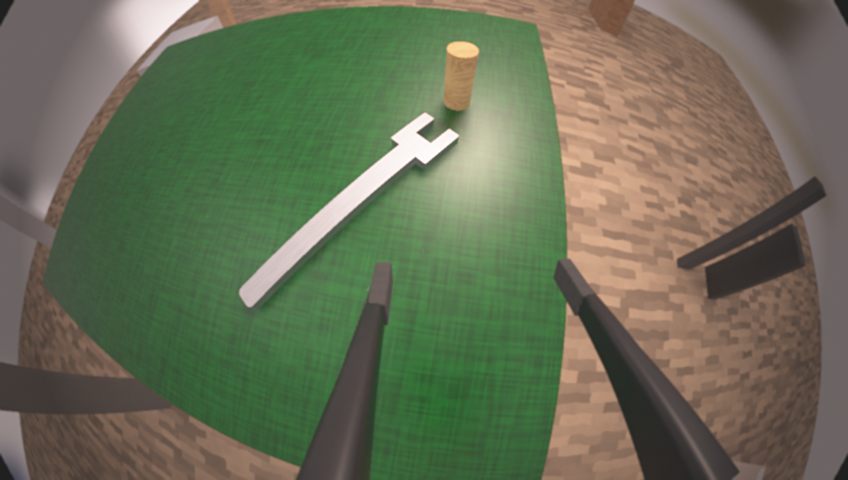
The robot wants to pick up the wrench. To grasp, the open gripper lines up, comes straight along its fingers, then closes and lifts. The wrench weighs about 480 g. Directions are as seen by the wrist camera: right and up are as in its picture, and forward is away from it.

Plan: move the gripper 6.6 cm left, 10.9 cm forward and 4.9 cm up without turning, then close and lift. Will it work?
No.

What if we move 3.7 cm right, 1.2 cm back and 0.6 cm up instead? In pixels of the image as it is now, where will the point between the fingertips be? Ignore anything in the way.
(561, 258)

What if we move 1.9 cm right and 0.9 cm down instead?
(515, 289)

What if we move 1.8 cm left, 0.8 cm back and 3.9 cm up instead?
(439, 185)

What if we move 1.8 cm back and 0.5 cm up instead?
(486, 264)
